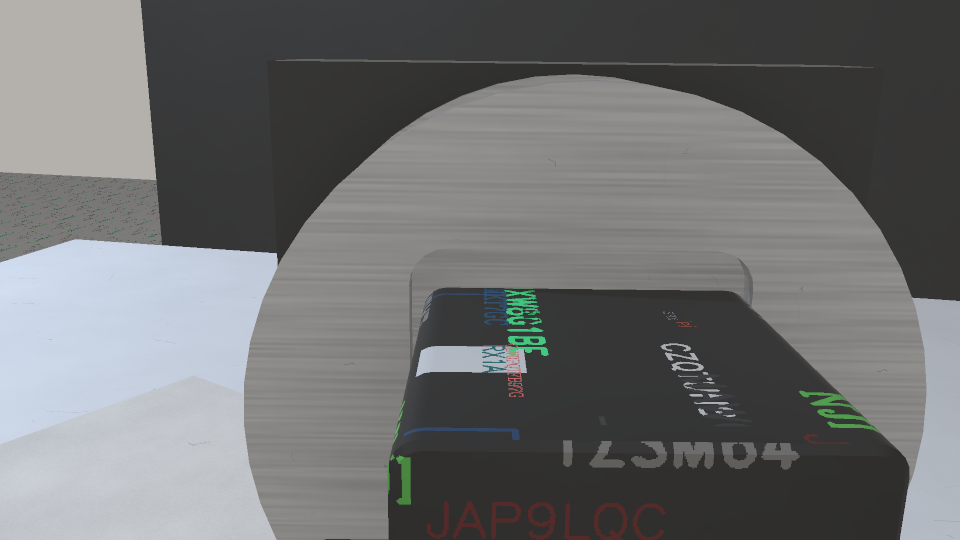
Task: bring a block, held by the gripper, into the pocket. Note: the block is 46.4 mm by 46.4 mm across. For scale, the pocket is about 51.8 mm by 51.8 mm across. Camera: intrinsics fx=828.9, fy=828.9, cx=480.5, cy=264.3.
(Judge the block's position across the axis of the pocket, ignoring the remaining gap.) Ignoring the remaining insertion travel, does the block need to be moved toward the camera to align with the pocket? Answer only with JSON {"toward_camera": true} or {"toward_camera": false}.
{"toward_camera": true}

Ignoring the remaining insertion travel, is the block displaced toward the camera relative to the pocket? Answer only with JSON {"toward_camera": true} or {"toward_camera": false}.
{"toward_camera": false}
